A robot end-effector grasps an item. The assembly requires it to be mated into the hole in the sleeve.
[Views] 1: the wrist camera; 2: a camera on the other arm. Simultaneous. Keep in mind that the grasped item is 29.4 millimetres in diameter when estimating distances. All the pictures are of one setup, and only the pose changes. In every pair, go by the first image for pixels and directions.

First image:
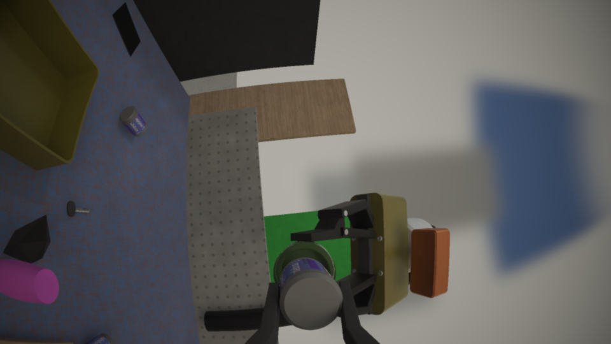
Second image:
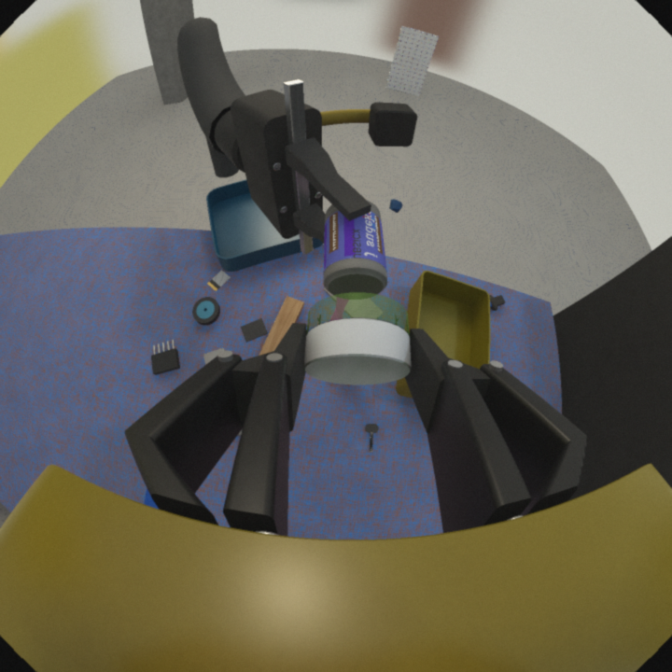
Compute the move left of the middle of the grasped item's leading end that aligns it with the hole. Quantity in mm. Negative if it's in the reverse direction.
-0.1
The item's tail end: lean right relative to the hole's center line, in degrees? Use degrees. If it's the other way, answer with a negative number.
5
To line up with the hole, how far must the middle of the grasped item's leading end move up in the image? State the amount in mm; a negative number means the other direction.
1.0
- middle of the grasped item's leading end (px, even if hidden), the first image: (304, 279)
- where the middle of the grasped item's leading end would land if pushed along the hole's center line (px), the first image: (304, 274)

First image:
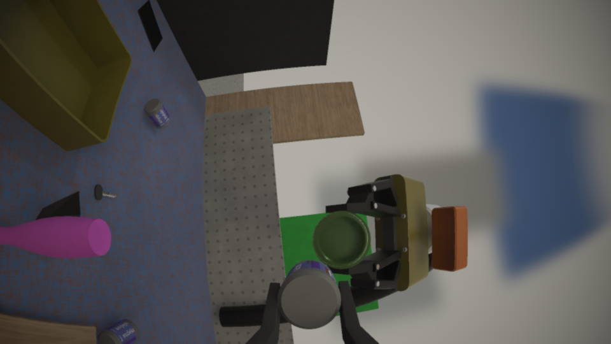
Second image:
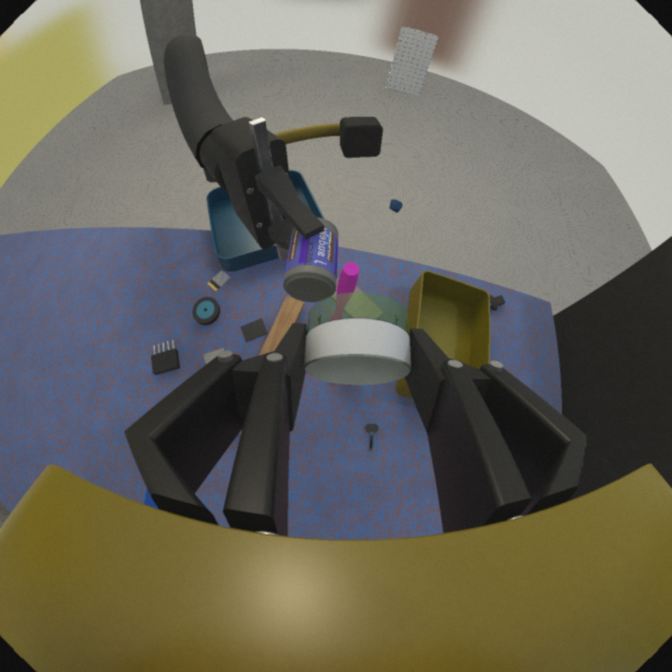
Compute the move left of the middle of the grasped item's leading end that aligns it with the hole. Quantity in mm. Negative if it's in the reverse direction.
-22.4
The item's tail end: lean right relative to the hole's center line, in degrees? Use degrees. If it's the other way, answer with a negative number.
0
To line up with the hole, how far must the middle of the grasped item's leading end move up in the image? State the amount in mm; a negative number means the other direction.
25.2
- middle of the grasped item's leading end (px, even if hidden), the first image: (310, 282)
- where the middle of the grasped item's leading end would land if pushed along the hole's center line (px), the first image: (310, 274)

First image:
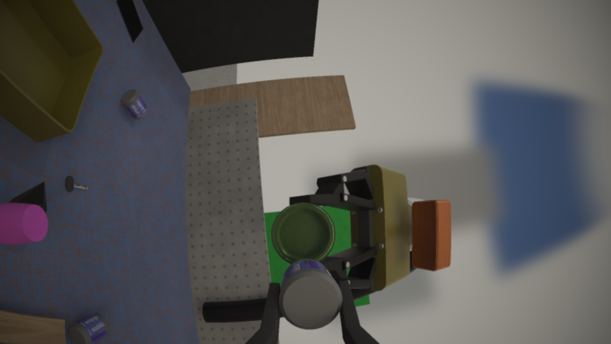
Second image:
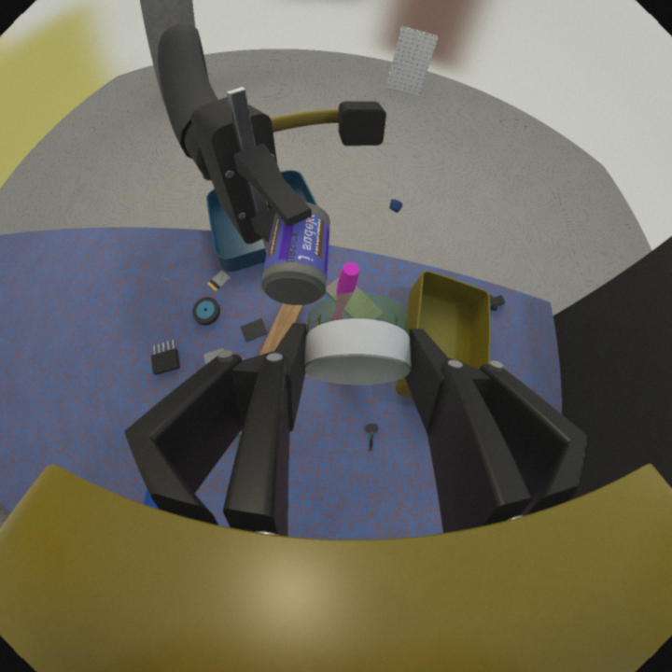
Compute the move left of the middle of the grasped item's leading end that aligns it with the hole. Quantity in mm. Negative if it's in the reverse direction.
2.1
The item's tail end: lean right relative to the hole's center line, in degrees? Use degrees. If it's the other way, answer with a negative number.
3
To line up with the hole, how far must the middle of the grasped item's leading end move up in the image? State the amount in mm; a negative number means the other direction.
29.0
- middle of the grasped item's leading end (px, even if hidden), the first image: (306, 281)
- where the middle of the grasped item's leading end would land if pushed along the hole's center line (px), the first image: (306, 277)

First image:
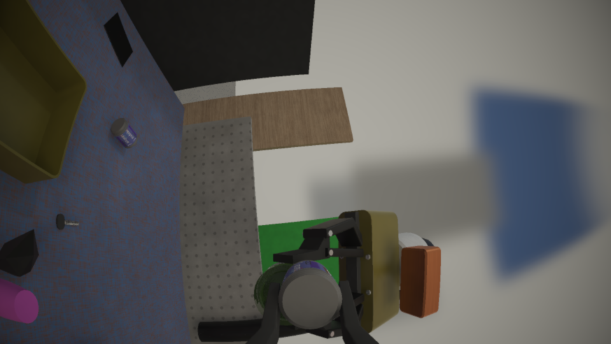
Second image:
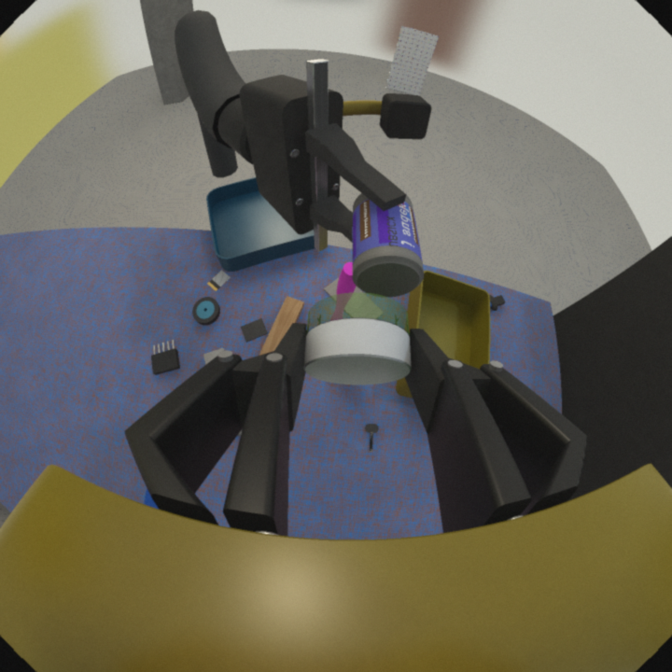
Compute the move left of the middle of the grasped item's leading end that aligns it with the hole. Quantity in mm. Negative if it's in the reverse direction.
14.6
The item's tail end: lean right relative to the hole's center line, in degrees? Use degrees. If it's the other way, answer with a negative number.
1
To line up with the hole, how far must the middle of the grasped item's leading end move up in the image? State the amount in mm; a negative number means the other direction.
-11.4
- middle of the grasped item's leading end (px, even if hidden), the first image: (307, 282)
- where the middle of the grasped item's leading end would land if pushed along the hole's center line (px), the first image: (307, 279)

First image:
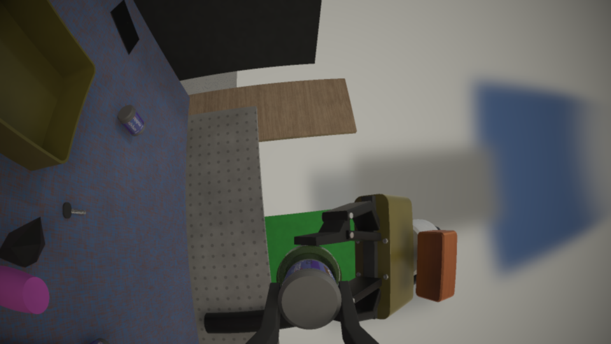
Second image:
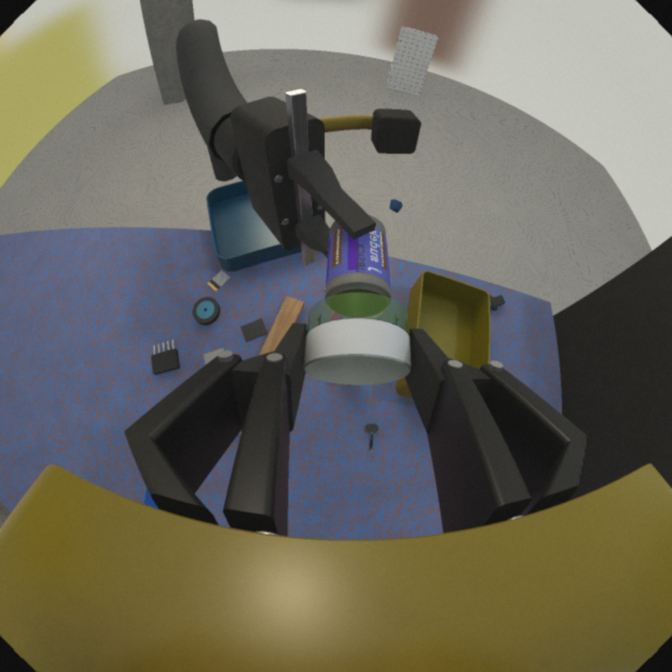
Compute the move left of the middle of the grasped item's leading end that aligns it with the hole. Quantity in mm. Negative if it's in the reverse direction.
0.0
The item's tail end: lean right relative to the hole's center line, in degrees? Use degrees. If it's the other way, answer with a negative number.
0
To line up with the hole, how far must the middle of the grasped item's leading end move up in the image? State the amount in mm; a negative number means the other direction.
0.0
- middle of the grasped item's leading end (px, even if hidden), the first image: (309, 281)
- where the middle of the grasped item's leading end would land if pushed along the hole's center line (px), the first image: (309, 279)
